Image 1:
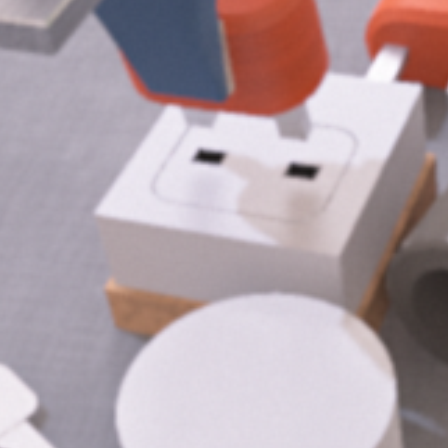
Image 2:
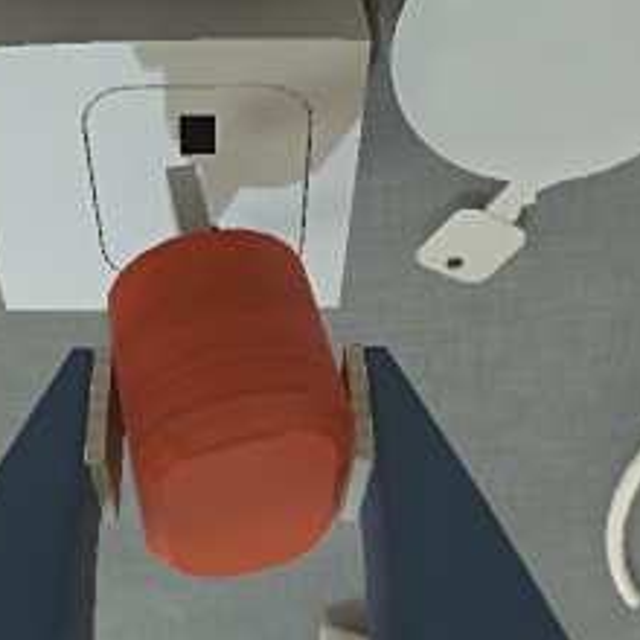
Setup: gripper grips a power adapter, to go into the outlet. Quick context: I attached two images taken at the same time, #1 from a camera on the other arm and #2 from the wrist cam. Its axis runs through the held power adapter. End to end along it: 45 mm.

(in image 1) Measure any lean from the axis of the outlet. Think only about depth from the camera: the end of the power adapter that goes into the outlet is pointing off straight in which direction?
Away from the camera

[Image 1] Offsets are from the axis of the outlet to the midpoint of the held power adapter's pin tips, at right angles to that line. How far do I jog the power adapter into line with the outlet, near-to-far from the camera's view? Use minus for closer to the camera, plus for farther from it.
-3 mm

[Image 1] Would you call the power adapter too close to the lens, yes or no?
No

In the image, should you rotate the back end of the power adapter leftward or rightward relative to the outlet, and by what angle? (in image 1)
Rightward, 6°

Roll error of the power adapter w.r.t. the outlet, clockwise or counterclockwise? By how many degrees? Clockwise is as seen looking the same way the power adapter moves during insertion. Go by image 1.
0°
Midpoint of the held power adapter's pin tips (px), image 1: [249, 128]
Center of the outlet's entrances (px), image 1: [255, 163]
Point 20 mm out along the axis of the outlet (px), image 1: [242, 90]
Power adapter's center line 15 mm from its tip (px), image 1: [233, 80]
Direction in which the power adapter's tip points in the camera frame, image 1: [0.18, 0.61, 0.77]
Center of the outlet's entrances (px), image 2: [199, 191]
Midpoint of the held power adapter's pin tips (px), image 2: [183, 234]
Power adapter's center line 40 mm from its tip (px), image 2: [240, 475]
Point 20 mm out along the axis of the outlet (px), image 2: [197, 293]
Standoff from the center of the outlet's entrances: 8 mm
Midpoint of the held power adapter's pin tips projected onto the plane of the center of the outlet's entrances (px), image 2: [184, 196]
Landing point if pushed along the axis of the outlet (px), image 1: [254, 156]

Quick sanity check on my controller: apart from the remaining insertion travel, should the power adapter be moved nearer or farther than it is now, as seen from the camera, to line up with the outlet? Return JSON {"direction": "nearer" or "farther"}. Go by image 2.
{"direction": "nearer"}
